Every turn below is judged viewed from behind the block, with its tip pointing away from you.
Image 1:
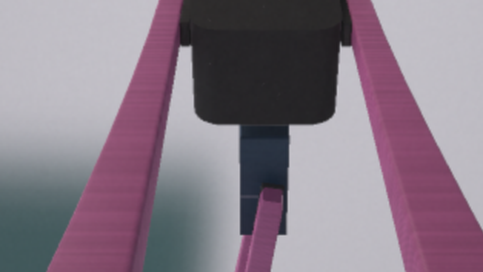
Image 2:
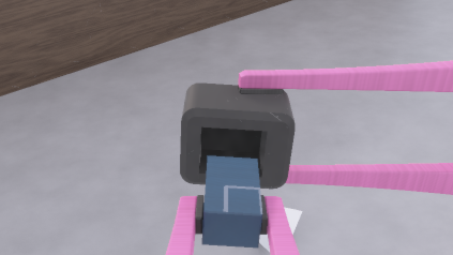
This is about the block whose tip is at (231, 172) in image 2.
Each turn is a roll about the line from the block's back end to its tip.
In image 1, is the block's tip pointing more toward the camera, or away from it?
Toward
